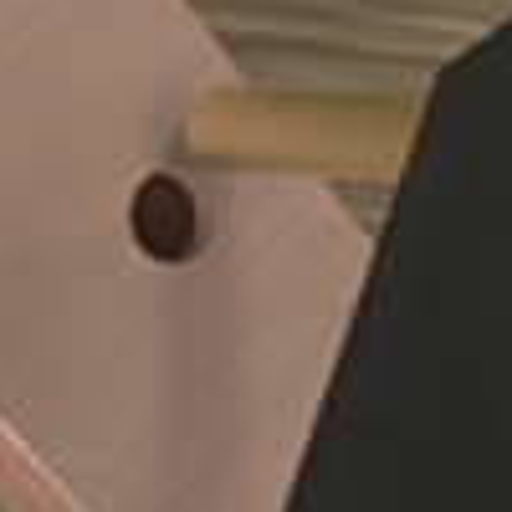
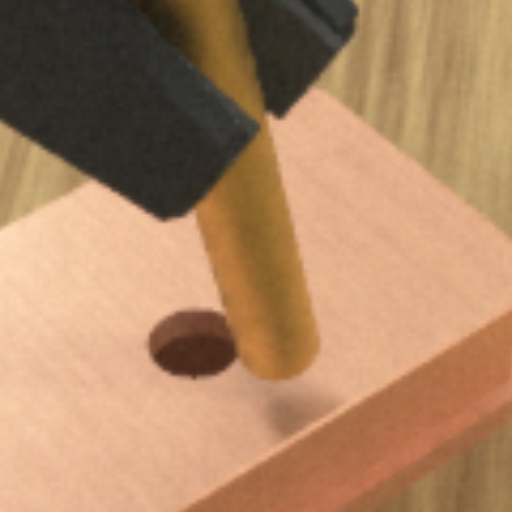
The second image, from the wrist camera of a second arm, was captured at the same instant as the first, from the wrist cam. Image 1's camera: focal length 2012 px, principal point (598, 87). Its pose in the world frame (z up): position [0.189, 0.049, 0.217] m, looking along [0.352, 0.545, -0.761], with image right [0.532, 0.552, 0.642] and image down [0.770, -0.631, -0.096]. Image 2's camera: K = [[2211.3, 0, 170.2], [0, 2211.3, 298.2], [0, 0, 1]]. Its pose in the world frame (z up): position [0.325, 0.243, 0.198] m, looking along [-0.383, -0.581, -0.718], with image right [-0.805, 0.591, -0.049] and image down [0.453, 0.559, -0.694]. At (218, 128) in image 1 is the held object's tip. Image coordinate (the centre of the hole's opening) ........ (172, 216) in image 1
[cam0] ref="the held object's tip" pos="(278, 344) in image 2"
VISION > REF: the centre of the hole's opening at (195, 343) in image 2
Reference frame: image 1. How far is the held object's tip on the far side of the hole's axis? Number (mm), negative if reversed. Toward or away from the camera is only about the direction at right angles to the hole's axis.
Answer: 4.1
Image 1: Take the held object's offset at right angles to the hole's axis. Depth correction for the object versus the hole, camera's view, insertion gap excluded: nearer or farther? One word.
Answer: nearer
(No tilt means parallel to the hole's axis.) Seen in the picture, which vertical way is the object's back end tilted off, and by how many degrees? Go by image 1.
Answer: Down, 8°
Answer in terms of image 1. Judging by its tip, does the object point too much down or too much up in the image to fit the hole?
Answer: up
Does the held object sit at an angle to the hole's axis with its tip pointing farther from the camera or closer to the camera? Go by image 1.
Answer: closer
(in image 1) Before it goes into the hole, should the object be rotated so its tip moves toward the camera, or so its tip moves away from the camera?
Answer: It should be rotated so its tip moves away from the camera.
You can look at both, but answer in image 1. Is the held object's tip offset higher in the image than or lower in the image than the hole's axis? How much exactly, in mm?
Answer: 7.7 mm higher
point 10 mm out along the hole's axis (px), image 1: (225, 211)
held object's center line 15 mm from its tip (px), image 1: (328, 135)
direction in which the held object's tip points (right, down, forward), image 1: [-0.79, -0.03, 0.62]
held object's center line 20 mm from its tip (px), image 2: (246, 225)
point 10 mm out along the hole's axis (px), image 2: (191, 269)
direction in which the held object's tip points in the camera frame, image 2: [0.18, 0.53, 0.83]
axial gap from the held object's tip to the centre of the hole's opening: 3.6 mm
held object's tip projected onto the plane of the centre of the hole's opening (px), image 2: (279, 370)
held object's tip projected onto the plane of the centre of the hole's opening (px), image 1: (200, 131)
